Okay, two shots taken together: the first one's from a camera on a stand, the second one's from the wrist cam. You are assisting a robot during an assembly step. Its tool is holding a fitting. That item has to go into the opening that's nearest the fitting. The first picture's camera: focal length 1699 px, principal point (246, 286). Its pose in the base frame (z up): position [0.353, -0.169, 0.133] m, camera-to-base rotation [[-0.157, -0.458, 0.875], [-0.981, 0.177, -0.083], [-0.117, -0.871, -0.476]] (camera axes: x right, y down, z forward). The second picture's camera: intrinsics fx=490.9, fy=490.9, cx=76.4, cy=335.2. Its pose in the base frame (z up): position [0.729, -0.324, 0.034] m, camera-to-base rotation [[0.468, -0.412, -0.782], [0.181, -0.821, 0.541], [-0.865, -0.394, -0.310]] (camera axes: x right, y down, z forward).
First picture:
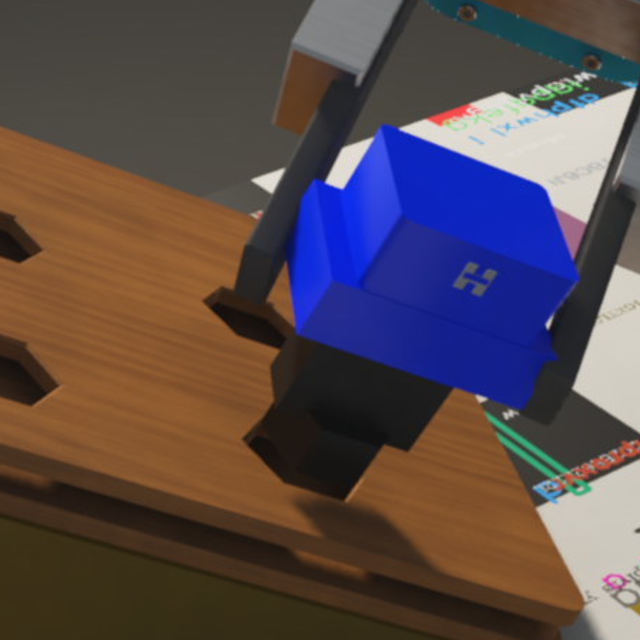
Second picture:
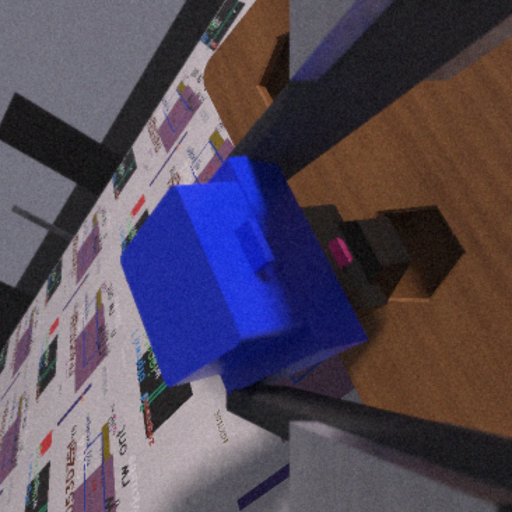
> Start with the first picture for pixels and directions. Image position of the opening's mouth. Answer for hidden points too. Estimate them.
(304, 458)
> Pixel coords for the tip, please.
(316, 443)
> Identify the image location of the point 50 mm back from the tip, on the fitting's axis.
(427, 277)
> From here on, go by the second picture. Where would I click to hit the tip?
(366, 260)
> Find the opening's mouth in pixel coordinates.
(402, 255)
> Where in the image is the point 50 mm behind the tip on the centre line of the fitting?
(236, 282)
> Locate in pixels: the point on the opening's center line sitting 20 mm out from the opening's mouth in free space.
(368, 255)
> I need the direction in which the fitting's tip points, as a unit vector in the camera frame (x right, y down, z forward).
[0.91, -0.17, 0.38]
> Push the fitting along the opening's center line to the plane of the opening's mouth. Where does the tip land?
(379, 260)
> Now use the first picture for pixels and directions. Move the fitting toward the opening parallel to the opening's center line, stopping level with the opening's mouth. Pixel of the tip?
(301, 471)
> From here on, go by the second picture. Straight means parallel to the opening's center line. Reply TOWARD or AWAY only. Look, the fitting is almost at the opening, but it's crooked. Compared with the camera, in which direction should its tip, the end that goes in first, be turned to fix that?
AWAY
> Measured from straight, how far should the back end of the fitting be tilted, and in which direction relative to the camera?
10°, toward the camera
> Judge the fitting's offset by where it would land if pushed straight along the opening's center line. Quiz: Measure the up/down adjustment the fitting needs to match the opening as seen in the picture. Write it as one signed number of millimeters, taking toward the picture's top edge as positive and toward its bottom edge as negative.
+1.5 mm
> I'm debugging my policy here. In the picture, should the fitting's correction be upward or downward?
Upward
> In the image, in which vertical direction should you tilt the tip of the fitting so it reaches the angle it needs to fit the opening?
Down
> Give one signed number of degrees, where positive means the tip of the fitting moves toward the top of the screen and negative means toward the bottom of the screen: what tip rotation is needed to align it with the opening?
-6
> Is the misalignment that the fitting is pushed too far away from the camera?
Yes
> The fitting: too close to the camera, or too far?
Too far
